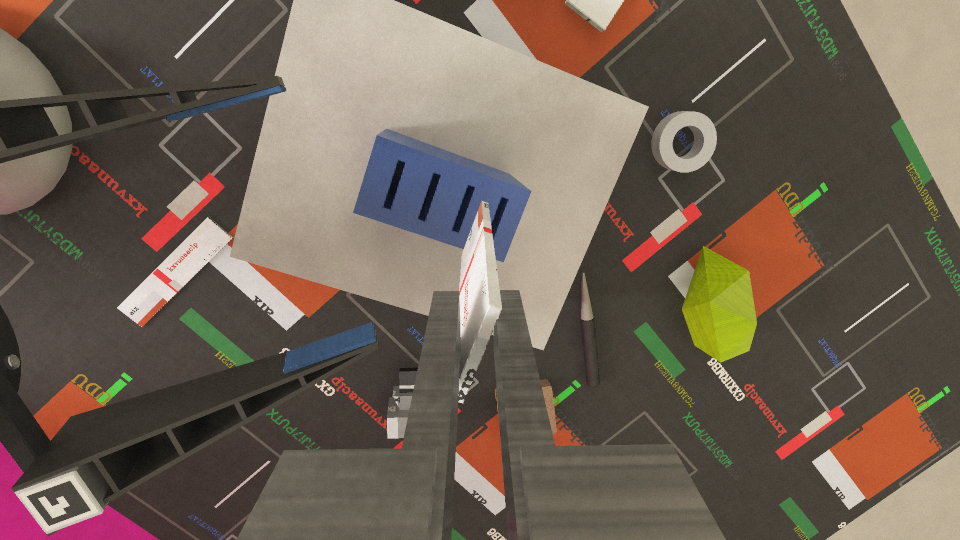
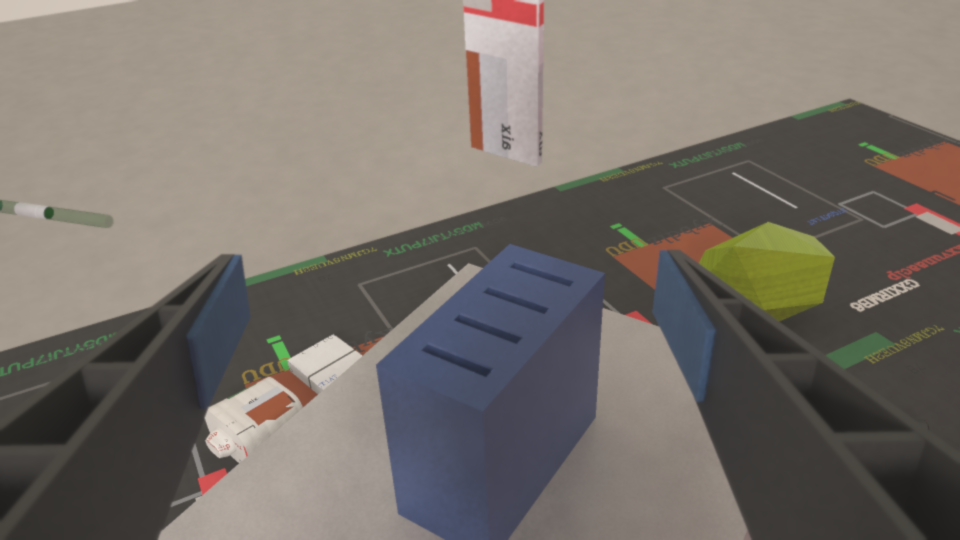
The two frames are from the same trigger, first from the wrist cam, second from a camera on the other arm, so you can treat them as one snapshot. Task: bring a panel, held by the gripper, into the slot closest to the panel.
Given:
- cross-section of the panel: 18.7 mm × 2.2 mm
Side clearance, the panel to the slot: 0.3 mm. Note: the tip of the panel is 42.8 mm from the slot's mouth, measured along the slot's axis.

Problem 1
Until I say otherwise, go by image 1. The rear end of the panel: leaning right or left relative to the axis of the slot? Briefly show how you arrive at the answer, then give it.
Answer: Tip at (474, 228)
50 mm back along its center line: (475, 281)
If it were straight, that would be at (495, 277)
The difference has a component of 19.9 px left
At about 4.29 px/mm, that's 19.9 / 4.29 = 4.6 mm
Its rear end leans asin(4.6 / 50) = 5° that way, so its tip points right
Answer: left
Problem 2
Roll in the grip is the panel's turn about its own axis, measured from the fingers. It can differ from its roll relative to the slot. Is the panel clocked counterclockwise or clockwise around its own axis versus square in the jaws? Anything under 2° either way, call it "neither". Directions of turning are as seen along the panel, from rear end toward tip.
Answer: clockwise
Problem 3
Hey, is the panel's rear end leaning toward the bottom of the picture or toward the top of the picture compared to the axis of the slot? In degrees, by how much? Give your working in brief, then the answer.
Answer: Tip at (474, 228)
50 mm back along its center line: (475, 281)
If it were straight, that would be at (495, 277)
The difference has a component of 3.7 px toward the bottom of the picture
At about 4.09 px/mm, that's 3.7 / 4.09 = 0.9 mm
Its rear end leans asin(0.9 / 50) = 1° that way, so its tip points toward the top of the picture
Answer: down, 1°
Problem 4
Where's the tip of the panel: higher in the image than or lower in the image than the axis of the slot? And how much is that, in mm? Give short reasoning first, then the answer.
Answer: Tip at (474, 228), slot at (463, 209)
Gap along the axis ≈ 42.8 mm
Pushed straight in, it lands at (464, 204)
Its miss has a component of 4.8 px toward the top of the picture
Scale that way ≈ 2.47 px/mm
Offset = 4.8 / 2.47 = 1.9 mm
Answer: higher, 1.9 mm
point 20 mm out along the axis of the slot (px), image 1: (467, 219)
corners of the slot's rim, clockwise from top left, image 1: (468, 185), (475, 187), (458, 232), (452, 230)
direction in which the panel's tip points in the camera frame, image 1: [-0.01, -0.32, 0.95]
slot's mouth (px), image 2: (515, 299)
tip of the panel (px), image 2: (505, 155)
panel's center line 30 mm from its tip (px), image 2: (503, 36)
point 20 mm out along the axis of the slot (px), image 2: (514, 236)
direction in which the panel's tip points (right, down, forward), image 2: [0.05, 0.77, 0.64]
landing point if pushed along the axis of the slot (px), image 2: (508, 297)
